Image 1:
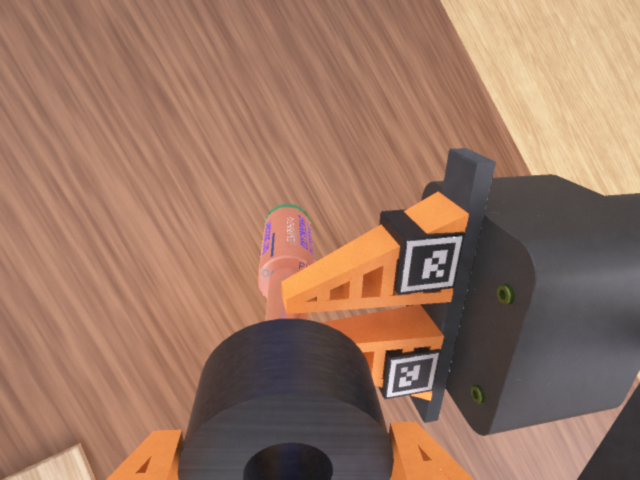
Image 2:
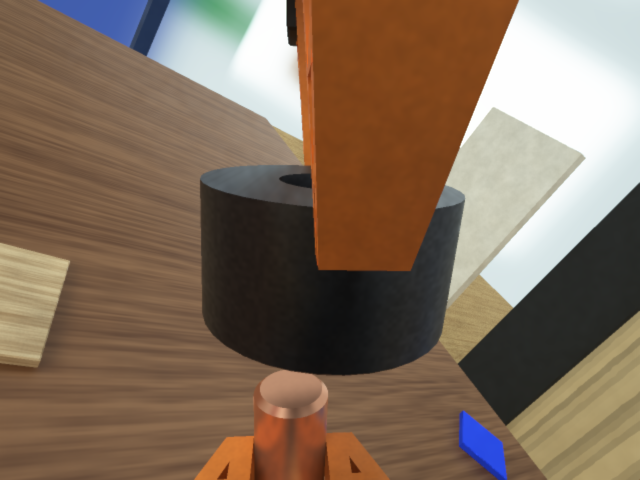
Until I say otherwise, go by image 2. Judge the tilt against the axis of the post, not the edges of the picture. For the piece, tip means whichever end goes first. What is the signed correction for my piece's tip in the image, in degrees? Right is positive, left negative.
2°
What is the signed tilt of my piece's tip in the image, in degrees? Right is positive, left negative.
-2°
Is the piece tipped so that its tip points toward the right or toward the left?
Its tip points toward the left.
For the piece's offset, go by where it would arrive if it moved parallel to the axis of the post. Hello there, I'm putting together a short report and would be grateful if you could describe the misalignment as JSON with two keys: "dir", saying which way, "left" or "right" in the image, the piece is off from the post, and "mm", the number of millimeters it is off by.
{"dir": "right", "mm": 5}
